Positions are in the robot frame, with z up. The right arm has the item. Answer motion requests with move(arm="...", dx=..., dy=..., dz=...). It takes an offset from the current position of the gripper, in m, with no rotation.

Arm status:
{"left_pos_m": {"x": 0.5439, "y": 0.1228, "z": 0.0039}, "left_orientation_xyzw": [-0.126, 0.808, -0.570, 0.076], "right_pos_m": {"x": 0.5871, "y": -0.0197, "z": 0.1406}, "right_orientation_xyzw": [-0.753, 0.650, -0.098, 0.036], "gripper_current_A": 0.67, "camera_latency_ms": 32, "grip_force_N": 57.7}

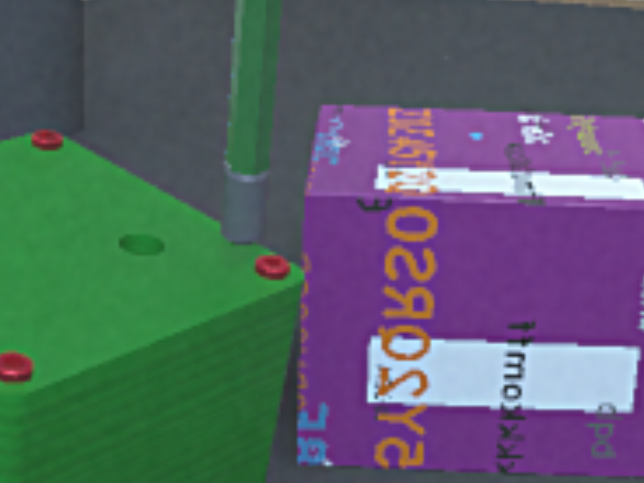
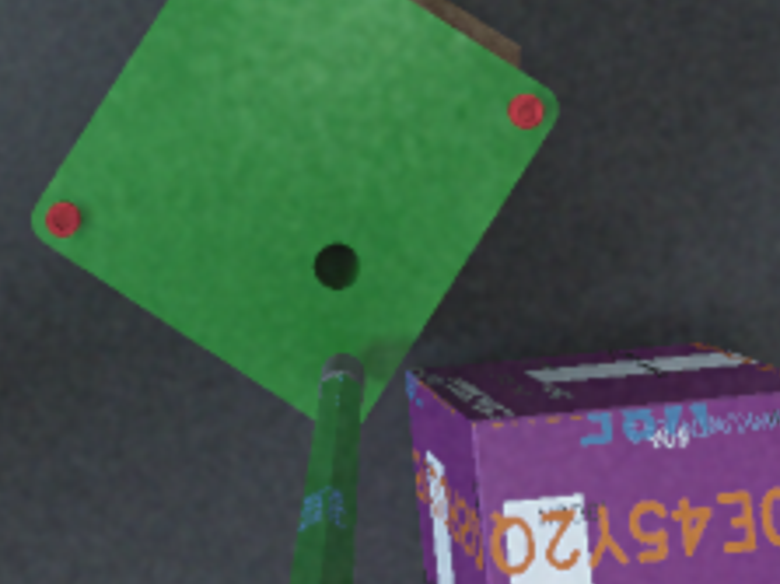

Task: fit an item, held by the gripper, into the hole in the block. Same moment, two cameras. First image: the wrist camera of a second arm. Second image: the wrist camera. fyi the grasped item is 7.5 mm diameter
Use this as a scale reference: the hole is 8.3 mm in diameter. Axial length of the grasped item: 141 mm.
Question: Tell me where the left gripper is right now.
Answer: {"x": 0.5439, "y": 0.1228, "z": 0.0039}
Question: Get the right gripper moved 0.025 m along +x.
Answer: move(arm="right", dx=0.0250, dy=0.0000, dz=0.0000)
